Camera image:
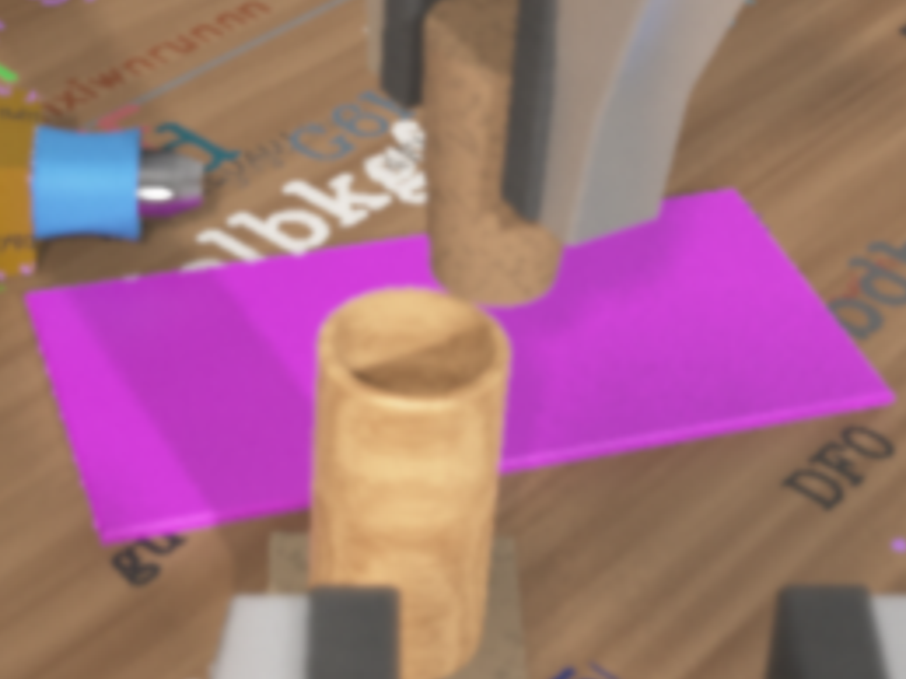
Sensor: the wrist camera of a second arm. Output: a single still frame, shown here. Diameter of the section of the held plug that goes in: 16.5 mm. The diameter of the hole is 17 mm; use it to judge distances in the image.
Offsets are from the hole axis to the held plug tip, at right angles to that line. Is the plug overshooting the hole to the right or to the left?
right
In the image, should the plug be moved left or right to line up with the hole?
Left
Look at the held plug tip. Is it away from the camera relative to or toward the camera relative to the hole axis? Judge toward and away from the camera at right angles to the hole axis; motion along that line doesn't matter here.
Away
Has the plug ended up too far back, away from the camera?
Yes
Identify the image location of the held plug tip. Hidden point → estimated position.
(493, 268)
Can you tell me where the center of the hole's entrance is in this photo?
(414, 343)
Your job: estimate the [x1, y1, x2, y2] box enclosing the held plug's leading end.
[429, 231, 556, 306]
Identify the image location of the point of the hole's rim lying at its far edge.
(419, 294)
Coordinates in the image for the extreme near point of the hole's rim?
(408, 395)
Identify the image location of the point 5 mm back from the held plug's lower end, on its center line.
(496, 229)
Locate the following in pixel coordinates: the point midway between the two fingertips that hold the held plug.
(506, 137)
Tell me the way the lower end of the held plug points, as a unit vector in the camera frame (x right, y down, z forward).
[-0.05, 0.79, 0.61]
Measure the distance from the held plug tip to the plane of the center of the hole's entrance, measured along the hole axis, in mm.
2.8 mm
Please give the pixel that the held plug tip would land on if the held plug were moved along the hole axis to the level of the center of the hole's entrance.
(491, 289)
